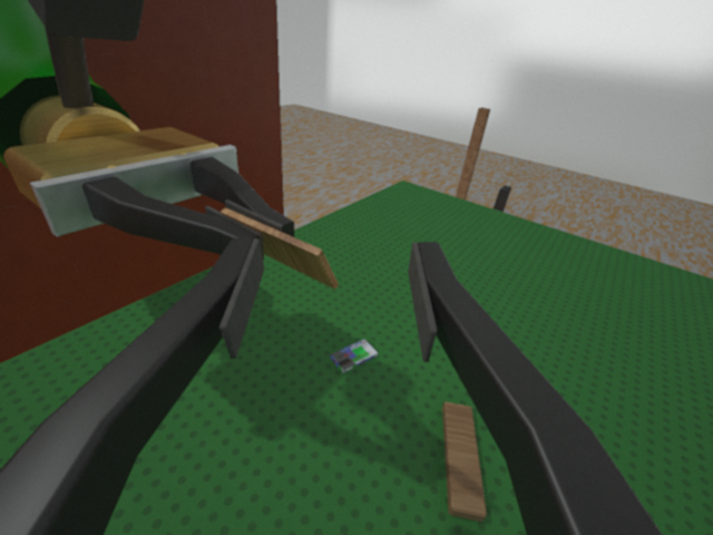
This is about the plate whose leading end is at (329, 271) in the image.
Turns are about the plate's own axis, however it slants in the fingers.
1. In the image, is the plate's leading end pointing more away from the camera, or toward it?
Toward

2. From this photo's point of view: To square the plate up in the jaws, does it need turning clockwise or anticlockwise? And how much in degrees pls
26.6 degrees clockwise

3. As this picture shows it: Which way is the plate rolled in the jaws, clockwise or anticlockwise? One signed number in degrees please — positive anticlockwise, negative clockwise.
26.6
